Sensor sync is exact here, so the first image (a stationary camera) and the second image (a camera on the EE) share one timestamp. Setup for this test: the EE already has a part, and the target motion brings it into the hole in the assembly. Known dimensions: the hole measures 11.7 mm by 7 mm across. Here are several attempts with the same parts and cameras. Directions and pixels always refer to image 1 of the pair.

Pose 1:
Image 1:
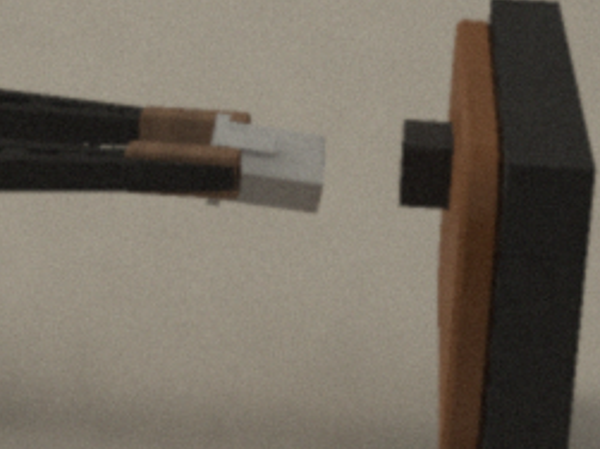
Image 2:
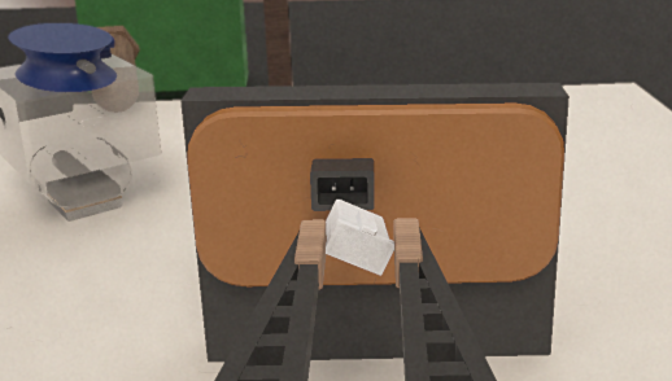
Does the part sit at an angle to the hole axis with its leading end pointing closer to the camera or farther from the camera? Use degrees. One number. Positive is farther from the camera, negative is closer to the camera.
7
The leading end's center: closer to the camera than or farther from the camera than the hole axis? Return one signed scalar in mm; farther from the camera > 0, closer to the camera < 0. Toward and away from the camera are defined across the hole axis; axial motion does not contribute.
-2.2
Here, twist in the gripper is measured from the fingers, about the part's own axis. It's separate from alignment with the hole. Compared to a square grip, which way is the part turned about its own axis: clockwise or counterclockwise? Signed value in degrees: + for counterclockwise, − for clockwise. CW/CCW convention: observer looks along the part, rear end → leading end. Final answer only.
-26
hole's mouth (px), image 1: (401, 162)

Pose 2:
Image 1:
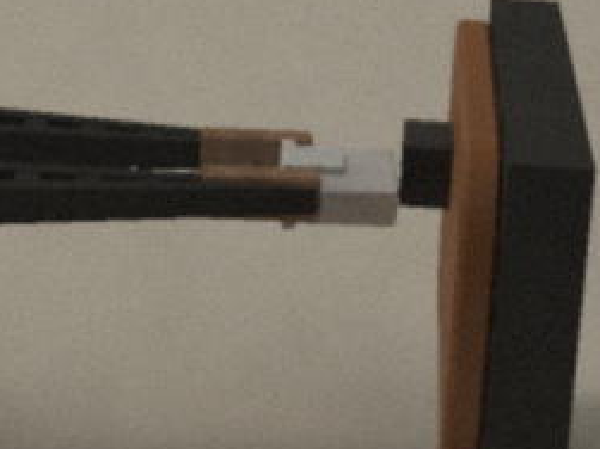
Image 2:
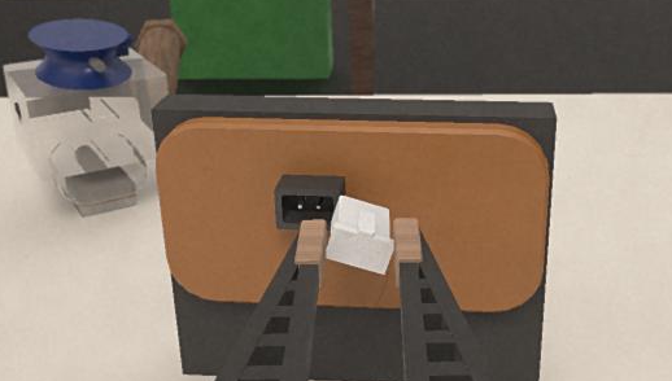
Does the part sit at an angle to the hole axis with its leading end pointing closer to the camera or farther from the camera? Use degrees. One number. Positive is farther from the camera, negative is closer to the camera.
6
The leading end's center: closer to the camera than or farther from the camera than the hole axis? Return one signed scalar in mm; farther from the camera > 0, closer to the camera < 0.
-11.2
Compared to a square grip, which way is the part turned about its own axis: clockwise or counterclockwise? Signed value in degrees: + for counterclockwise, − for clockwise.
-19
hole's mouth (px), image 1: (401, 162)

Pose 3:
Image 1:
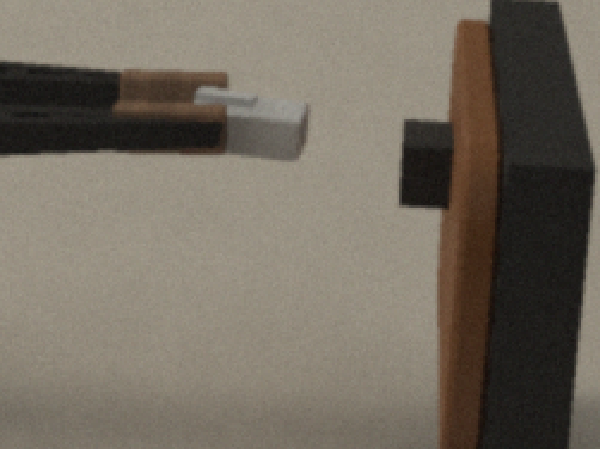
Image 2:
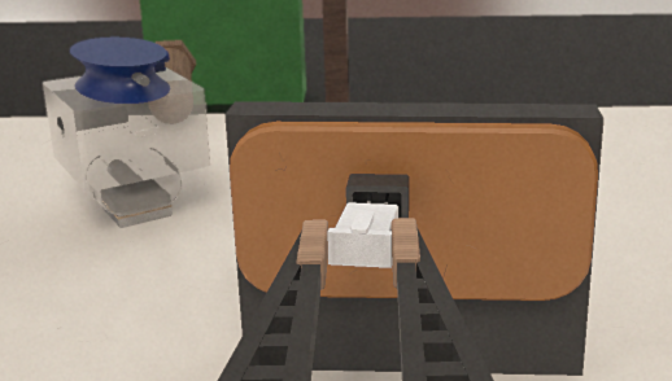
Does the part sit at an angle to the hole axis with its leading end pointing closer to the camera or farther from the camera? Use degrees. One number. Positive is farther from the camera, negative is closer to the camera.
-4
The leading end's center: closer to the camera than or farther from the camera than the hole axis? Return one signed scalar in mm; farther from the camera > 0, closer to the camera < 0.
-1.2
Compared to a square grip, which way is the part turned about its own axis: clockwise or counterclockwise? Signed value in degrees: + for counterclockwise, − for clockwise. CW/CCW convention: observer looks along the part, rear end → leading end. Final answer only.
0
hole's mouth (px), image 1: (401, 162)

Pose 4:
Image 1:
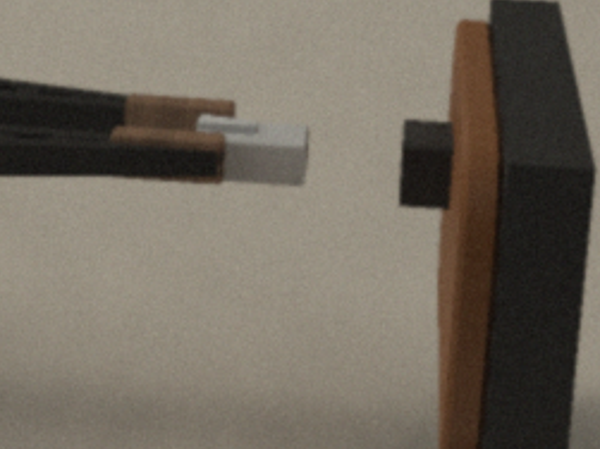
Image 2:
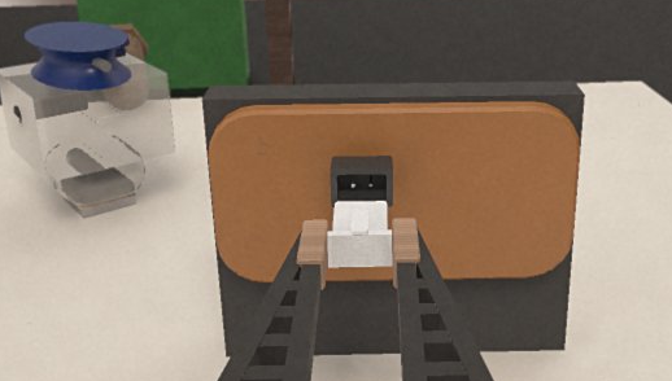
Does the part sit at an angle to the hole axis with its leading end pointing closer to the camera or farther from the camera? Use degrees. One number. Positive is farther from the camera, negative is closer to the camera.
0
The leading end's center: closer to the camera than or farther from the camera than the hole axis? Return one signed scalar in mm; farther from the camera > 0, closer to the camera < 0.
0.0
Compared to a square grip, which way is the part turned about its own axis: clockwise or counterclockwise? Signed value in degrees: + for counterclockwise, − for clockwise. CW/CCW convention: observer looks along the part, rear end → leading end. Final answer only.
0
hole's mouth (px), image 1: (401, 162)

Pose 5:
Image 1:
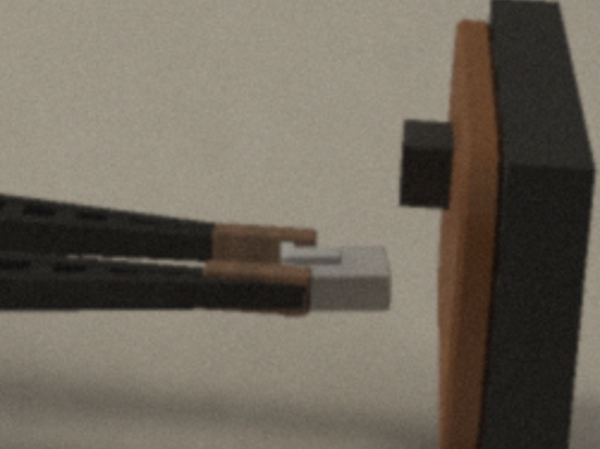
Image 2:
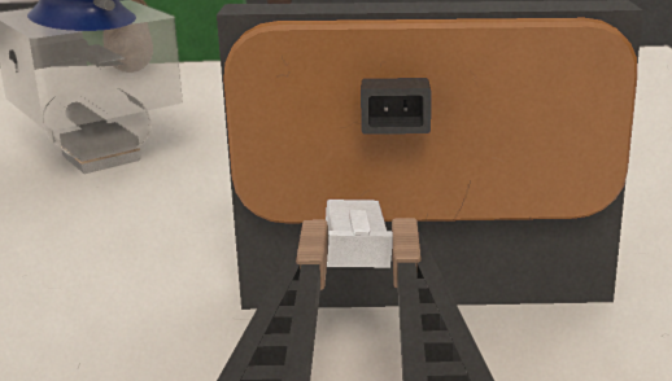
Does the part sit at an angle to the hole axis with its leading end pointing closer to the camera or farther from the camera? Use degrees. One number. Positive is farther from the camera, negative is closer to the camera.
6
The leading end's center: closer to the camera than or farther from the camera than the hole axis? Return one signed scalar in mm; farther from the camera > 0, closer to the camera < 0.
16.8
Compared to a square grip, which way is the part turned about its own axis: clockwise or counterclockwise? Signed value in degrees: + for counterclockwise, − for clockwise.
-6
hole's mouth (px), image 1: (401, 162)
